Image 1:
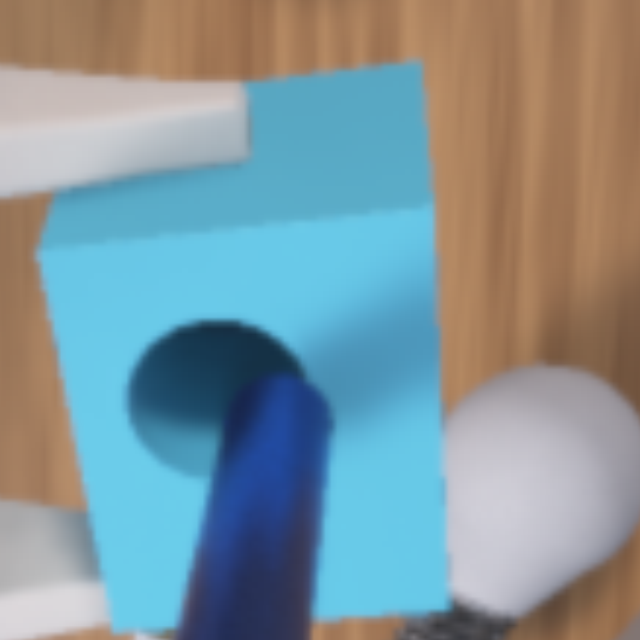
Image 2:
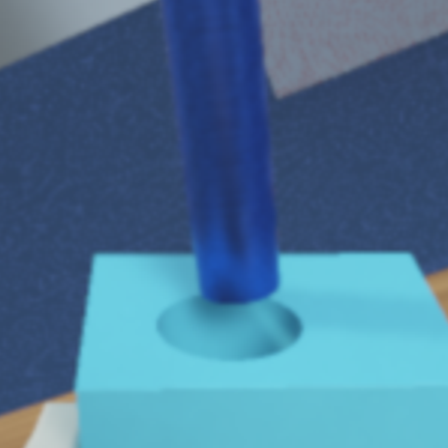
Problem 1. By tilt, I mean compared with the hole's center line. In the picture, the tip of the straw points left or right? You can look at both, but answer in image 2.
right
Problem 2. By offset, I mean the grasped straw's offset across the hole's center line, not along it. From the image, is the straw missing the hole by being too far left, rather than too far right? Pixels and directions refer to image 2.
No
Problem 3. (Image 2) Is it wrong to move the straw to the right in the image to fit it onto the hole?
Yes
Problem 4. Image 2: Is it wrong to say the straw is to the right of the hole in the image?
No
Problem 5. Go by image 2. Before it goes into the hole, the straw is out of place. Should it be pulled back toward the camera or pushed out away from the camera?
Pulled back
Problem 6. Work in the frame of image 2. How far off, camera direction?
5.8 mm too far from the camera.
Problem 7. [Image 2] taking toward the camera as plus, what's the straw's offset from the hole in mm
-5.8 mm
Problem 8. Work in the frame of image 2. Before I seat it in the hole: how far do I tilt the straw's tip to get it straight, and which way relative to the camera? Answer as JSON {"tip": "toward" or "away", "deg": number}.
{"tip": "toward", "deg": 2}
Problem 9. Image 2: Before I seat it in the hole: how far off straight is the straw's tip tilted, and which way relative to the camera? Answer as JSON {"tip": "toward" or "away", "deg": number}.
{"tip": "away", "deg": 2}
